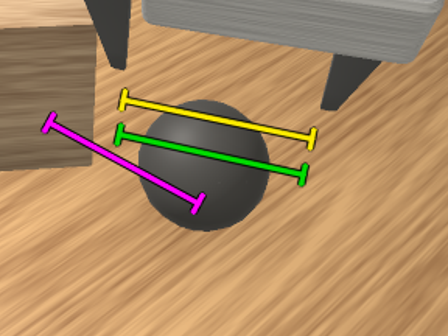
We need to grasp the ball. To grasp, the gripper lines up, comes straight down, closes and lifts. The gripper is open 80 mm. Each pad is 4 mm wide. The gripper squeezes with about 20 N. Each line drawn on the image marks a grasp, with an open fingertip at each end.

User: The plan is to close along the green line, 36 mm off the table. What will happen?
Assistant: It's held firmly, and lifts cleanly.
